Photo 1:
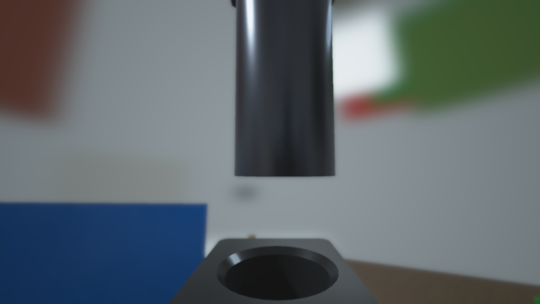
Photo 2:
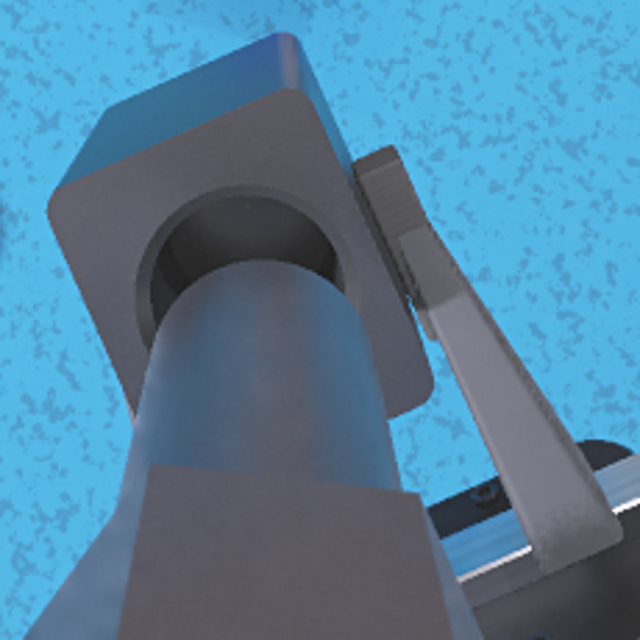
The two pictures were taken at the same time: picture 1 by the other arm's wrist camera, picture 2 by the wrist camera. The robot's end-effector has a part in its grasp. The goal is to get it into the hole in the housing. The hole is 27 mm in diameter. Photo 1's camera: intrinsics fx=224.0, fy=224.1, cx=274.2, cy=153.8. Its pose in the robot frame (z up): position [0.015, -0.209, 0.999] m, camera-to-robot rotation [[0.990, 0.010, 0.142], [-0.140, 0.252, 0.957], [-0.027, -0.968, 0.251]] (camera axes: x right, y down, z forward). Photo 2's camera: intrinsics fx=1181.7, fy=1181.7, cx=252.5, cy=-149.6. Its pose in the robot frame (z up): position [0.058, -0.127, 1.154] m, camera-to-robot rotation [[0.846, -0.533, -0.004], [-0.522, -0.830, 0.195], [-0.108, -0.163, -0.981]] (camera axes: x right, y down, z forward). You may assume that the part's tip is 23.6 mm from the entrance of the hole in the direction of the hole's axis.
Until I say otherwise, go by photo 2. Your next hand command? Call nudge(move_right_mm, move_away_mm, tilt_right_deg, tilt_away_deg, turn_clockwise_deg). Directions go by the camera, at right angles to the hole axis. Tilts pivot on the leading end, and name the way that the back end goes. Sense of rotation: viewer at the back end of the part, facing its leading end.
nudge(-2.0, 0.2, 0, 0, 0)
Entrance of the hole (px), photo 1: (277, 266)
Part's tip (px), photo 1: (284, 175)
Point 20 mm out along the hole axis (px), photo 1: (277, 188)
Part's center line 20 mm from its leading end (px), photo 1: (284, 101)
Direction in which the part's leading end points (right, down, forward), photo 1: [0.00, 1.00, -0.07]
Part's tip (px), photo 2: (262, 372)
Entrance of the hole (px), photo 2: (247, 298)
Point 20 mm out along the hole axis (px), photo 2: (245, 360)
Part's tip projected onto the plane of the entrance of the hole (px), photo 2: (262, 297)
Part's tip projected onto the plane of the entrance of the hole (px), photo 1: (284, 267)
